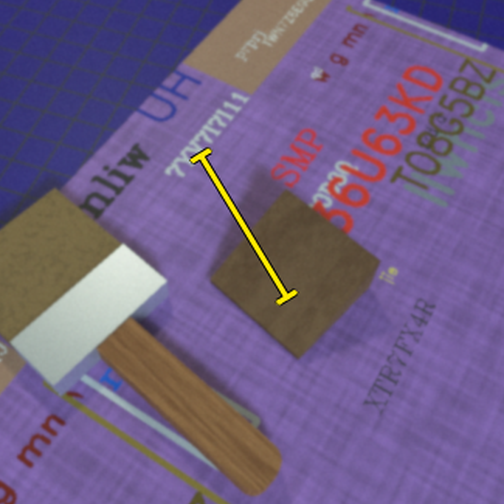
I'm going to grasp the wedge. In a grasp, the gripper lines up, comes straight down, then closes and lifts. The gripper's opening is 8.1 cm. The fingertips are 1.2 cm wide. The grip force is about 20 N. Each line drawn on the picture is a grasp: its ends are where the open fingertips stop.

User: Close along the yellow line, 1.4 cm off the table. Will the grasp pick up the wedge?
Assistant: No
